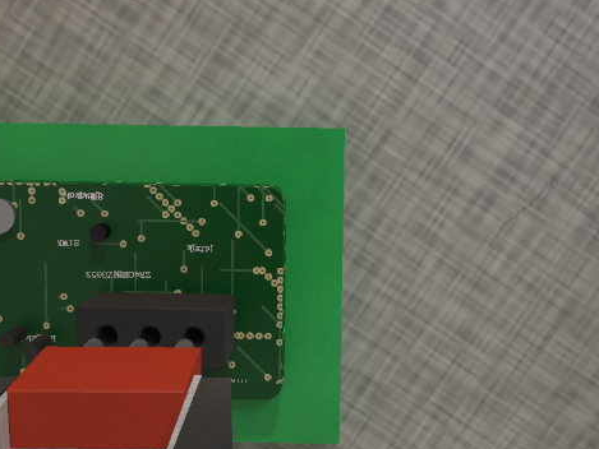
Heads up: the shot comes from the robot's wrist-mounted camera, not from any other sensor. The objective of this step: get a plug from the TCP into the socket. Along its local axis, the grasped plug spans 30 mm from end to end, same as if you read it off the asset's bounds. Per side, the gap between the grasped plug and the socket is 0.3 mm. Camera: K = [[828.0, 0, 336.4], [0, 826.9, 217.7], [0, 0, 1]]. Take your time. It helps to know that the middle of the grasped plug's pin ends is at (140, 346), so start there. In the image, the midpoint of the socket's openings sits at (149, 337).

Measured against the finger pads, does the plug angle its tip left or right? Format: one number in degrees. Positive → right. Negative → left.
0
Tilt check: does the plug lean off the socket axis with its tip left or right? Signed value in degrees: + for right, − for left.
-3
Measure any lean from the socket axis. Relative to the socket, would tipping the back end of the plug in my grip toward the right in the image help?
No
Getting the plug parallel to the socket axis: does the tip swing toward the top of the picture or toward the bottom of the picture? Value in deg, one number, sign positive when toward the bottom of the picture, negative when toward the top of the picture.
+5
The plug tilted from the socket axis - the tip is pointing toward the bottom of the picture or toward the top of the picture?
up
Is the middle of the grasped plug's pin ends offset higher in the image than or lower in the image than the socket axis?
lower
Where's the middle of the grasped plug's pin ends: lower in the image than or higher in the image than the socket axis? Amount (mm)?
lower, 0.7 mm
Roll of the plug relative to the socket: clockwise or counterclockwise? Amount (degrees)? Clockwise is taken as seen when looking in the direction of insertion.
0 deg
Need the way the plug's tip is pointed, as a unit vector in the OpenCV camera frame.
[-0.03, -0.19, 0.98]
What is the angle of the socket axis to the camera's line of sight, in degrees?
20 deg
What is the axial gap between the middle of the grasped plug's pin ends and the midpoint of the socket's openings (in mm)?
4.1 mm
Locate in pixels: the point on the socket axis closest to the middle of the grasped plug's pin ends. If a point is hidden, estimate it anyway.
(144, 343)
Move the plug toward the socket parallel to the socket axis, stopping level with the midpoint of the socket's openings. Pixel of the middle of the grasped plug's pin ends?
(145, 341)
